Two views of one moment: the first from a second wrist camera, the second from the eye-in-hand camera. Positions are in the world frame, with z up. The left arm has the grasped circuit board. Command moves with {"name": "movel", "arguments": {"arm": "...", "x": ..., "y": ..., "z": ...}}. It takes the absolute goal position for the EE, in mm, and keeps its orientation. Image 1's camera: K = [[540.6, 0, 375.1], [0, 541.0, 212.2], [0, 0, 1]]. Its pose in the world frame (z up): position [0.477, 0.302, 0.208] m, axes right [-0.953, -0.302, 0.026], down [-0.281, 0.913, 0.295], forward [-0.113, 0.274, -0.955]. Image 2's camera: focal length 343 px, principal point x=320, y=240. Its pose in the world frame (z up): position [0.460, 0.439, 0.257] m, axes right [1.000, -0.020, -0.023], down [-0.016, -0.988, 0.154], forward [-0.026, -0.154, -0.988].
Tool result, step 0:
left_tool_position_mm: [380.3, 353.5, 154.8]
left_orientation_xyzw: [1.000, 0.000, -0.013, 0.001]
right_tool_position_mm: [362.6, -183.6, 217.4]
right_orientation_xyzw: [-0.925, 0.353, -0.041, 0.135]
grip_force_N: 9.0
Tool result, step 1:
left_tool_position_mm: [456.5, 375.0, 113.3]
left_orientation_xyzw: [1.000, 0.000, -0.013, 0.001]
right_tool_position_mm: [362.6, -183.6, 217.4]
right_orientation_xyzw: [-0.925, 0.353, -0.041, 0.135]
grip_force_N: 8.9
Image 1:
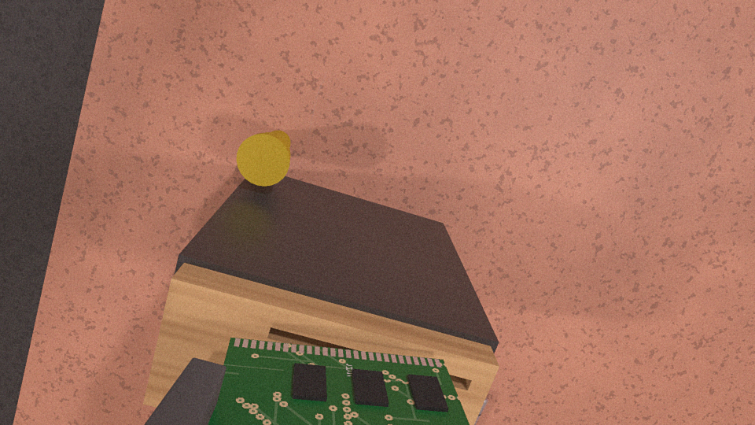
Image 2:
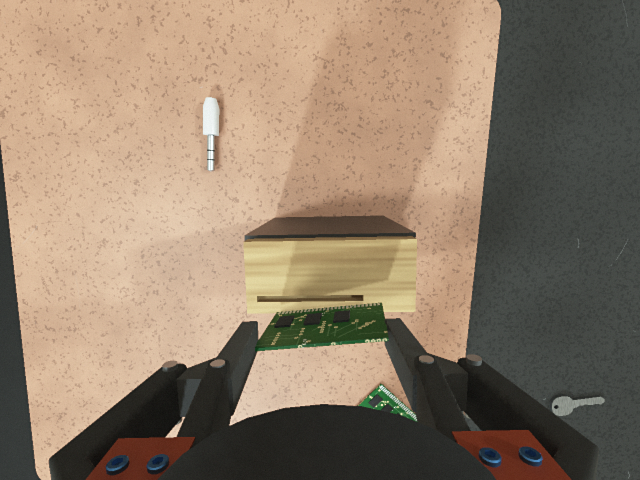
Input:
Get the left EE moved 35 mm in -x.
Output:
{"name": "movel", "arguments": {"arm": "left", "x": 421.5, "y": 375.0, "z": 113.3}}
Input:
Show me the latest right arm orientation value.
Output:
[-0.925, 0.353, -0.041, 0.135]
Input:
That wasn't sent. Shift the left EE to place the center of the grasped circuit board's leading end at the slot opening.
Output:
{"name": "movel", "arguments": {"arm": "left", "x": 446.6, "y": 378.7, "z": 107.4}}
